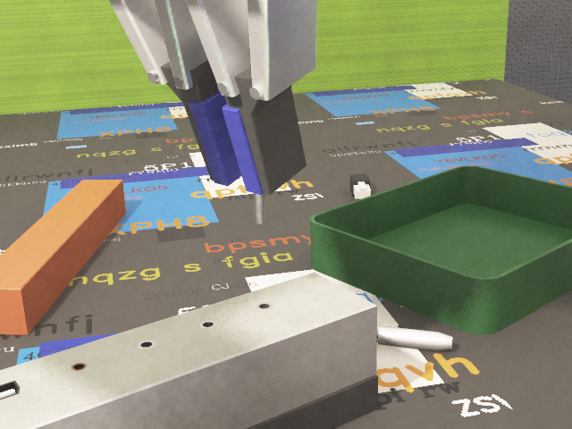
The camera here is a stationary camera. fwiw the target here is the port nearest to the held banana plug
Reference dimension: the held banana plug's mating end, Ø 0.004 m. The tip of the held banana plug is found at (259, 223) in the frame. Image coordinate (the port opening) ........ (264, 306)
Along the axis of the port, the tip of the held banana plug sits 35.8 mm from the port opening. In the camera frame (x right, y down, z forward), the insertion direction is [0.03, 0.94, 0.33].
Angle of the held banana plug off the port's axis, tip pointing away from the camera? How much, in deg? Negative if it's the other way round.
-1.1
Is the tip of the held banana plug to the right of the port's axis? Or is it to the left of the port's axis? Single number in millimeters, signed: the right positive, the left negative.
-0.4
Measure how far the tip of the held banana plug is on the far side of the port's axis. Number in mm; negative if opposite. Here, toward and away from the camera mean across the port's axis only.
0.9
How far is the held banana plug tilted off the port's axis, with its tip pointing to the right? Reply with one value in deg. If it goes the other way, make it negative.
-0.9
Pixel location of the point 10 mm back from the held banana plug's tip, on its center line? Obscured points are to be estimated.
(259, 199)
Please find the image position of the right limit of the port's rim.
(269, 306)
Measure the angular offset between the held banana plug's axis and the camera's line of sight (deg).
71.0°
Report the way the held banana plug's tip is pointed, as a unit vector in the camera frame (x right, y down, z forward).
[0.01, 0.95, 0.32]
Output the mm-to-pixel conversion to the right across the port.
2.4
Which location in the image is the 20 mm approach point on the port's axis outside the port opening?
(262, 261)
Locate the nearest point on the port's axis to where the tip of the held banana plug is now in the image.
(260, 224)
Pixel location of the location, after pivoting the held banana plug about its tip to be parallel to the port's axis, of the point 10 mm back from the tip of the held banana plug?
(258, 199)
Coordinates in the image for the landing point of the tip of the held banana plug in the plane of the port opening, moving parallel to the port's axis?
(263, 305)
